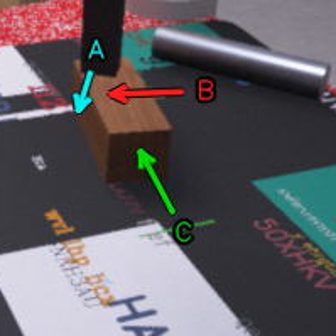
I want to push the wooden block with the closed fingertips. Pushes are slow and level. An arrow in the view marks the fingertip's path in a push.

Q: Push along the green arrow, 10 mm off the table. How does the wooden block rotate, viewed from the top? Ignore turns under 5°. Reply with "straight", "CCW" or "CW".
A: straight
